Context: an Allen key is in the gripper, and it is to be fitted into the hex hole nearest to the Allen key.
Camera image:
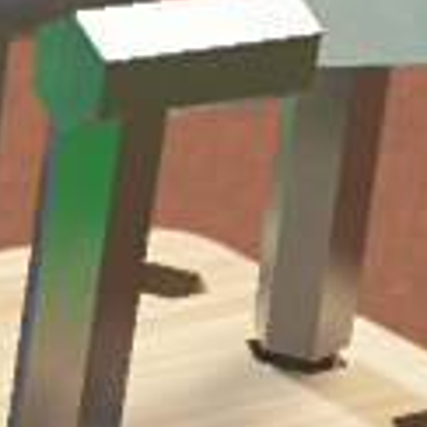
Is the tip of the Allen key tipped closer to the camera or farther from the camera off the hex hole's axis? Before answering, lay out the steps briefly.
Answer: If it were straight, the Allen key would be seen about 69° from end-on
It's seen about 57° from end-on
Its upper end leans 69 - 57 = 12° closer to the camera, so its tip points farther from the camera
Answer: Farther
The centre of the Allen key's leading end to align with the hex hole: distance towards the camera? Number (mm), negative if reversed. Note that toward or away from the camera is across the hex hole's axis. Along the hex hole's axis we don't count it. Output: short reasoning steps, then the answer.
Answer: Tip at (300, 338), hex hole at (296, 353)
Gap along the axis ≈ 1.8 mm
Pushed straight in, it lands at (297, 356)
Its miss has a component of 2.4 px closer to the camera
Scale that way ≈ 3.92 px/mm
Offset = 2.4 / 3.92 = 0.6 mm
Answer: -0.6
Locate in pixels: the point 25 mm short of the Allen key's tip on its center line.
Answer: (332, 105)
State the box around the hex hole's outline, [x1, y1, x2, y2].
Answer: [246, 333, 346, 373]
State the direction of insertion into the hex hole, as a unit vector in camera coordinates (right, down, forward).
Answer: [-0.11, 0.91, 0.40]
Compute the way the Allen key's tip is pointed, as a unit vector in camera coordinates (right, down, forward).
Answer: [-0.04, 0.81, 0.58]
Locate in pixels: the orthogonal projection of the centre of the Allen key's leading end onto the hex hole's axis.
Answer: (299, 335)
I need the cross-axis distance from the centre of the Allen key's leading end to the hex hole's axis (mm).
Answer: 0.6 mm
